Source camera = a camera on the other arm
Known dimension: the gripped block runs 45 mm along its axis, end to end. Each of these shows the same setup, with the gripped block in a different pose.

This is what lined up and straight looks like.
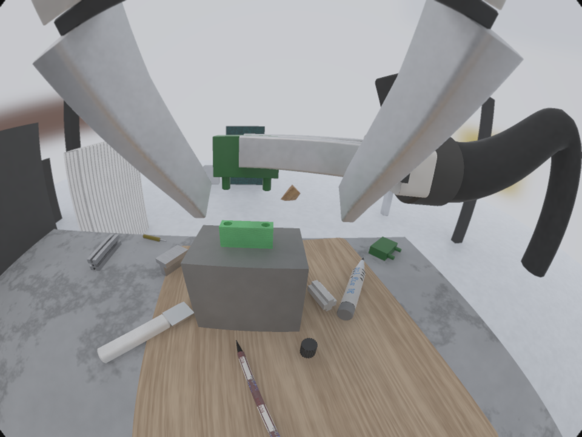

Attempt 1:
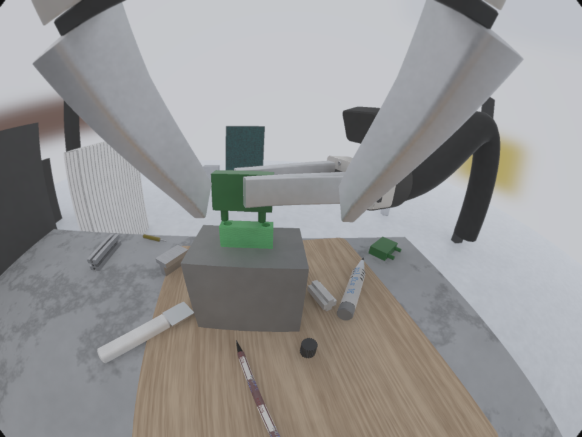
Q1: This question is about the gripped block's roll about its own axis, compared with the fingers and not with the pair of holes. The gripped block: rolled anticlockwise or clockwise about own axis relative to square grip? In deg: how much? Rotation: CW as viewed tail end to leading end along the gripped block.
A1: clockwise, 23 degrees
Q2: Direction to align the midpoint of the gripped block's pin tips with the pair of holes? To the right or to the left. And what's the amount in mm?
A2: right, 3.0 mm
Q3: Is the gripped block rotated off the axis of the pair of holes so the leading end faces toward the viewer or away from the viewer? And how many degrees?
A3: toward, 1 degree
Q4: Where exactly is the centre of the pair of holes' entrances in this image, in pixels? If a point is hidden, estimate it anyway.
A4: (246, 224)
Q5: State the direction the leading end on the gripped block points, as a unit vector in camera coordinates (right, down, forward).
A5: [-0.07, 0.91, 0.40]
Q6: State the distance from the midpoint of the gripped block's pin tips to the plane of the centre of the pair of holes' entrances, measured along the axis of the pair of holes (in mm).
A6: 1.0 mm

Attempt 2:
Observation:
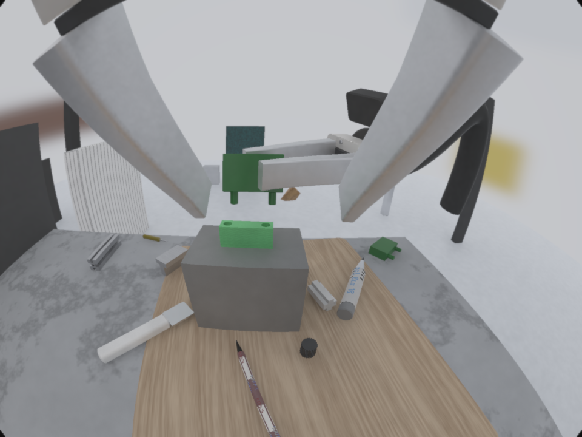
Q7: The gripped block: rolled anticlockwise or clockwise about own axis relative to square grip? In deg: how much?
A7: clockwise, 29 degrees
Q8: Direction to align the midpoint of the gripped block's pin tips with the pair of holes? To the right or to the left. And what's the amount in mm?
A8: left, 5.9 mm
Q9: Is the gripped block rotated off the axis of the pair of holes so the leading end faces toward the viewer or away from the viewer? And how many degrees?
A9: toward, 10 degrees
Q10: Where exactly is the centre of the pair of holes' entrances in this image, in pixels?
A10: (246, 224)
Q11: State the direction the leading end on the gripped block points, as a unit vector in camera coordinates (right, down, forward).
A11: [-0.04, 0.97, 0.25]
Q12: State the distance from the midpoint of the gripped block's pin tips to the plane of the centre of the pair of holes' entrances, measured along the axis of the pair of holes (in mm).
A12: 15.9 mm

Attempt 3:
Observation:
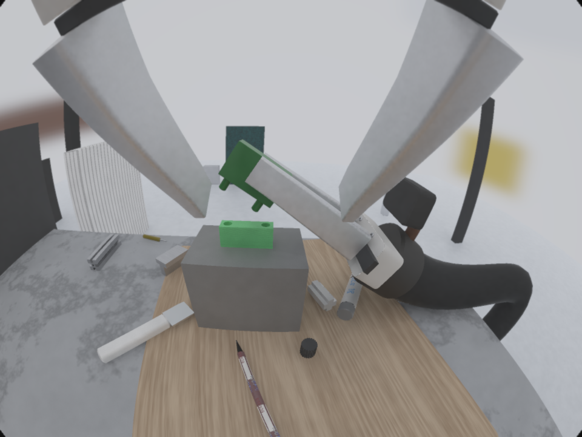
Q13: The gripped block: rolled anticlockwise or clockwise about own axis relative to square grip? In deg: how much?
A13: 0 degrees
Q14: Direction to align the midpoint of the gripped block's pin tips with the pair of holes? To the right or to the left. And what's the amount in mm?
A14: right, 7.0 mm
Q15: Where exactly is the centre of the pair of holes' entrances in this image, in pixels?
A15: (246, 224)
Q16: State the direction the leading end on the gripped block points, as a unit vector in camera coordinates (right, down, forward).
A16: [-0.60, 0.73, 0.32]
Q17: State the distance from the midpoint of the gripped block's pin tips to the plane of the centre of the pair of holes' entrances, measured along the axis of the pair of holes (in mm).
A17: 21.3 mm

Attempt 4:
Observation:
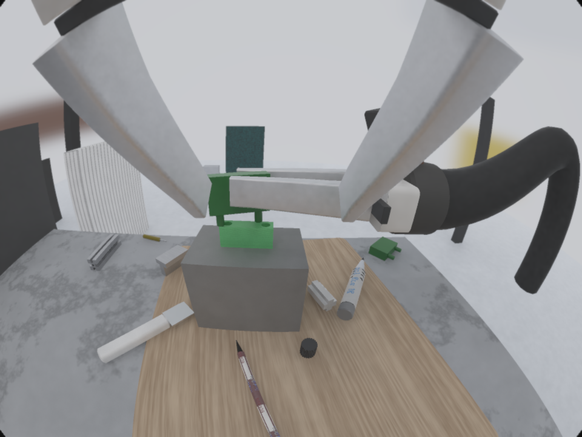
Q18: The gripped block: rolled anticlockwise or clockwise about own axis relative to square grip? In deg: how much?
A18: anticlockwise, 17 degrees
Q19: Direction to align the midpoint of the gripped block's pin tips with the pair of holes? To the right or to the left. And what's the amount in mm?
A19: right, 6.0 mm
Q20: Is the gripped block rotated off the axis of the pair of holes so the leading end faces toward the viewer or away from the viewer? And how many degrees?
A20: toward, 3 degrees
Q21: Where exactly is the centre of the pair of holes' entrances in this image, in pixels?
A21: (246, 224)
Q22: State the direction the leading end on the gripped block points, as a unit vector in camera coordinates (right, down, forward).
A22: [-0.04, 0.93, 0.37]
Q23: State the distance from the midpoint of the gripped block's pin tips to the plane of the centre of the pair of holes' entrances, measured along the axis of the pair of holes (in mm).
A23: 0.6 mm

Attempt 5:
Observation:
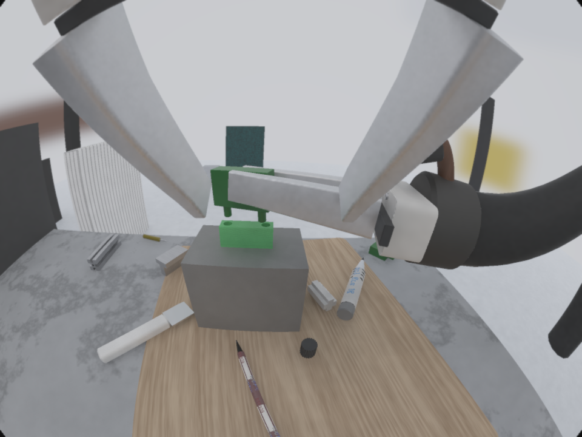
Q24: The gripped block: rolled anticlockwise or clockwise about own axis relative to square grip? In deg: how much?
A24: clockwise, 4 degrees
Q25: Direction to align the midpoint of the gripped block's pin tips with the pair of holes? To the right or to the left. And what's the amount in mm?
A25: right, 1.7 mm
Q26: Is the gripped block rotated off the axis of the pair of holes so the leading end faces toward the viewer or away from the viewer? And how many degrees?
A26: away, 1 degree
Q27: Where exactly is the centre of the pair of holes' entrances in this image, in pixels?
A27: (246, 224)
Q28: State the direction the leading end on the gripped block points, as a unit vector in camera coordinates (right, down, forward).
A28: [-0.01, 0.90, 0.44]
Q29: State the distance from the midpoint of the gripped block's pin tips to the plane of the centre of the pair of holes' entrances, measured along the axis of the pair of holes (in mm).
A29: 5.0 mm

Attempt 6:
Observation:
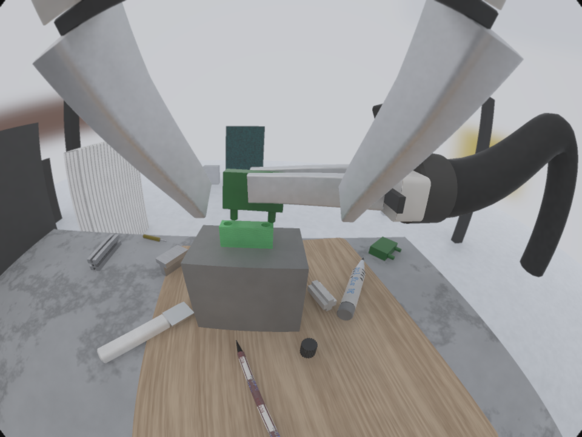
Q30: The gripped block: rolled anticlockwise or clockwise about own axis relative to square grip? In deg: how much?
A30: 0 degrees
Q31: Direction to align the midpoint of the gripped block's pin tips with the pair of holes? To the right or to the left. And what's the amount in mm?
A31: left, 5.5 mm
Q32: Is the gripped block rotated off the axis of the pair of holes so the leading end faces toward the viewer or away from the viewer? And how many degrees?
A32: toward, 2 degrees
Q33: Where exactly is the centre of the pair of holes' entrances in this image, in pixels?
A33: (246, 224)
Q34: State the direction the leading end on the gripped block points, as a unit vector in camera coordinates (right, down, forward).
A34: [-0.10, 0.92, 0.37]
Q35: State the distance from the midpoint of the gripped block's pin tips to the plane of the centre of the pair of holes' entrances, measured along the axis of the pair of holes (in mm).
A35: 1.5 mm

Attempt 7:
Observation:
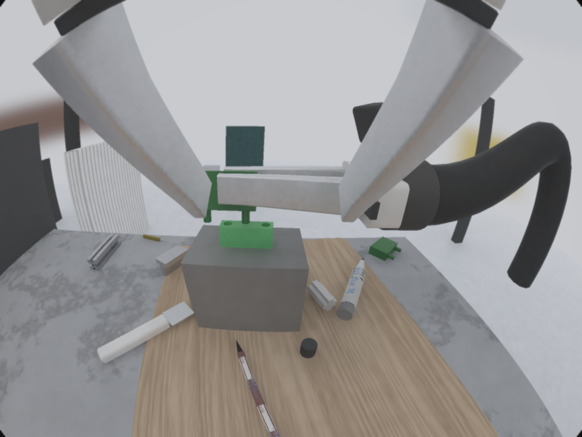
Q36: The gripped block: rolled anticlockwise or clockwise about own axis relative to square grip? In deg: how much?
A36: 0 degrees
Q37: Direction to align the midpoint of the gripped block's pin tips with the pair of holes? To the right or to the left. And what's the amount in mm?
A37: right, 17.9 mm
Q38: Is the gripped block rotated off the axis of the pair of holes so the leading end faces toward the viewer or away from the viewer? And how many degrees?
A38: toward, 12 degrees
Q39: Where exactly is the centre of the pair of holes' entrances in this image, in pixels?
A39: (246, 224)
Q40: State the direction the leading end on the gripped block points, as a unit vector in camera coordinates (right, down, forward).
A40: [-0.05, 0.97, 0.22]
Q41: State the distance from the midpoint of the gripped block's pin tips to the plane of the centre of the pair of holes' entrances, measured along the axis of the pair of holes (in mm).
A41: 3.1 mm
